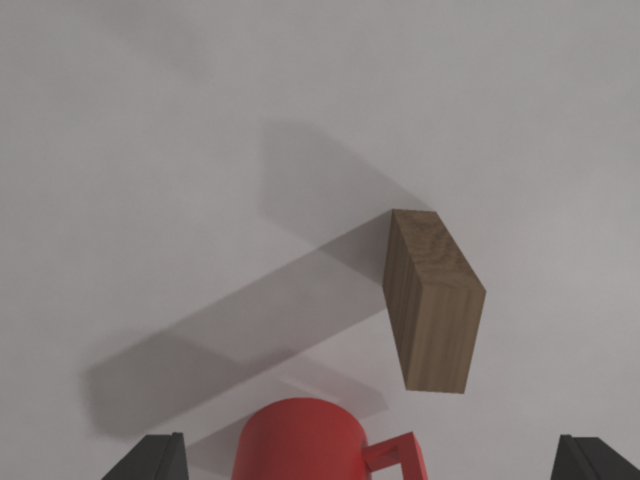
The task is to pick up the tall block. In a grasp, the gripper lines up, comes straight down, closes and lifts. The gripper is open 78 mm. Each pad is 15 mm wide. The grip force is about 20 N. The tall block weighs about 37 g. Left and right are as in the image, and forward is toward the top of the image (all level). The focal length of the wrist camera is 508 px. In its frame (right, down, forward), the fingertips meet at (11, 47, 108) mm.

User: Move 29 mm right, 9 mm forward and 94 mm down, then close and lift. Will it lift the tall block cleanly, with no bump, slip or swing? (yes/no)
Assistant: yes
